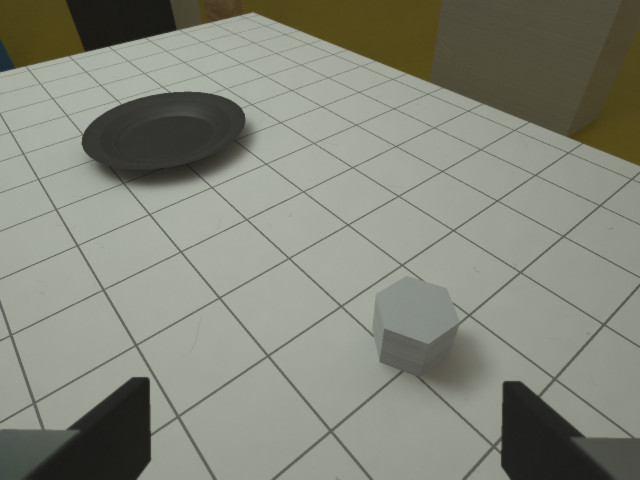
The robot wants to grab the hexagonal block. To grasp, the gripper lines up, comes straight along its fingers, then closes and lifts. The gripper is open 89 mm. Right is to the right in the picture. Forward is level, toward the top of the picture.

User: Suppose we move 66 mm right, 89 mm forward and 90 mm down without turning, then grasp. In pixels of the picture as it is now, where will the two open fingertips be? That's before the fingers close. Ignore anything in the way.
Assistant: (364, 332) and (528, 333)

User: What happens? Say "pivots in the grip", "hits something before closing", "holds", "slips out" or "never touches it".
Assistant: holds

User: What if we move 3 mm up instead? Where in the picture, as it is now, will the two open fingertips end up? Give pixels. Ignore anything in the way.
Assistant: (149, 413) and (502, 417)

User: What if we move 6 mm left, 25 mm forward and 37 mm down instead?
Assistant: (184, 397) and (434, 400)
